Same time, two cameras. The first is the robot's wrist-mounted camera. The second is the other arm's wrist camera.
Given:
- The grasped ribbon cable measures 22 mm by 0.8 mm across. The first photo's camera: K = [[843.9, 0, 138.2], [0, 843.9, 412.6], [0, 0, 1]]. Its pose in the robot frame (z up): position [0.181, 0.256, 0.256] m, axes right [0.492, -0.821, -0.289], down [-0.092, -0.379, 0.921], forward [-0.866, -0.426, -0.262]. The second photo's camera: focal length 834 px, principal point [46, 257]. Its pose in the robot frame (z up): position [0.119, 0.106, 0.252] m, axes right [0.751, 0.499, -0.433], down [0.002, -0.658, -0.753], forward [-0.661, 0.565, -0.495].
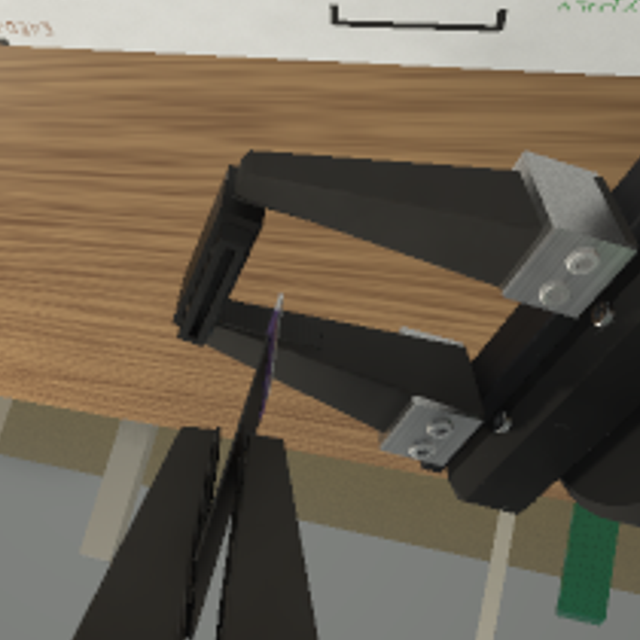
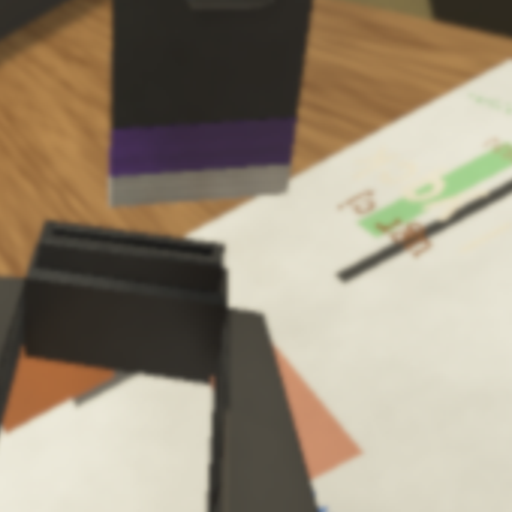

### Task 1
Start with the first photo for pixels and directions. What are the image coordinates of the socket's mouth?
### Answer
[210, 296]
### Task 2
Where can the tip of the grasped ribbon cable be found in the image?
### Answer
[275, 342]
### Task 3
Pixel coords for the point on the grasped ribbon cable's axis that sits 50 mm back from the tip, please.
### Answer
[200, 581]
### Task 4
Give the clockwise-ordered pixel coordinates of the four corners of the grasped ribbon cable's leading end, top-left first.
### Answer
[279, 294], [284, 295], [271, 385], [267, 384]
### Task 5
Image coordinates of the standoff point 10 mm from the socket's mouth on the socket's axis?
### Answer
[203, 329]
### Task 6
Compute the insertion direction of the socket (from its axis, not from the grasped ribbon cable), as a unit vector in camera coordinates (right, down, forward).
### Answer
[0.19, -0.71, 0.68]
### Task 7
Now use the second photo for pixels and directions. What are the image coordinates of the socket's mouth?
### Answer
[131, 240]
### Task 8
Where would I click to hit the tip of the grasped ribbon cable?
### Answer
[198, 199]
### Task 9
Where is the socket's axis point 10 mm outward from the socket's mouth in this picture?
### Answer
[138, 183]
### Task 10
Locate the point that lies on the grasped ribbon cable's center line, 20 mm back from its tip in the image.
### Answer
[210, 36]
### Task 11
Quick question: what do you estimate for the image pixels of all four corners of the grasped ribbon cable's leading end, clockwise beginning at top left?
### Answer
[109, 204], [283, 191], [285, 194], [111, 207]
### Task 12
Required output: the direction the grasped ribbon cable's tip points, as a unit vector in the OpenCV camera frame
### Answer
[0.03, 0.85, 0.52]
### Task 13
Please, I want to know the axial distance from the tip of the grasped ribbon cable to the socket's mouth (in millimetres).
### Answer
16.3 mm
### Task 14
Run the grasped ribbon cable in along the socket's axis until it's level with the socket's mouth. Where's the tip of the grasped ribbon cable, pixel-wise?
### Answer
[181, 299]
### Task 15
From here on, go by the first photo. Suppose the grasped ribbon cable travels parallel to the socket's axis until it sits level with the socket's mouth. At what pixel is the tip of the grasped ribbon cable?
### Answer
[281, 286]
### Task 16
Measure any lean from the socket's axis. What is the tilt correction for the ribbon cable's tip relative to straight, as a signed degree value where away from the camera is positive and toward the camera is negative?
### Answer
+2.8°
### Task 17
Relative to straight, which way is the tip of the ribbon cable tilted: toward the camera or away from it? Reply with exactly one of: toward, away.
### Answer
toward
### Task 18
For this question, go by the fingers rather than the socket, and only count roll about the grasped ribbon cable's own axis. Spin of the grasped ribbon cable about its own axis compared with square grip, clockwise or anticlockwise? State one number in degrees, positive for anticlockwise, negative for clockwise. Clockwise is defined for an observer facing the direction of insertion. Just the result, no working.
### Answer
0.2
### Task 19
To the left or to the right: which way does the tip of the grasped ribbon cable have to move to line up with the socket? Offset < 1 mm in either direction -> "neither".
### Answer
Left
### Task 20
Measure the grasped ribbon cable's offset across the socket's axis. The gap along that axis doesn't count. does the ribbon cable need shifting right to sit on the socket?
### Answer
no
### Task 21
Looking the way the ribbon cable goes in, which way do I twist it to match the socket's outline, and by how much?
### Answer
Clockwise, 16.4°
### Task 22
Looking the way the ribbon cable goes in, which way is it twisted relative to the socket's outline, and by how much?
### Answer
Counterclockwise, 16.4°
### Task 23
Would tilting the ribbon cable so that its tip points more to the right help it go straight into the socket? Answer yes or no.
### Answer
no
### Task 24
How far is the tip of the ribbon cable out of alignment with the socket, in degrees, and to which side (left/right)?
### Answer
7.2 degrees, right
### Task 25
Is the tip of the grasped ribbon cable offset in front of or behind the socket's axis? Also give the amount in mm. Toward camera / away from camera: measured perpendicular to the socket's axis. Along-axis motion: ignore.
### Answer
In front, 4.9 mm
